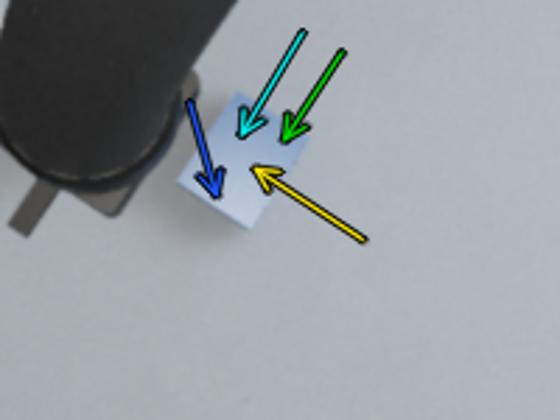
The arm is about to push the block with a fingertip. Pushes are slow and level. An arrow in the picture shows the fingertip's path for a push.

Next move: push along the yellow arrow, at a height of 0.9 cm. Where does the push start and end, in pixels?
From (363, 239) to (255, 168)

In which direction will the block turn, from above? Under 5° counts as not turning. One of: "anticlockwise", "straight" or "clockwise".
straight
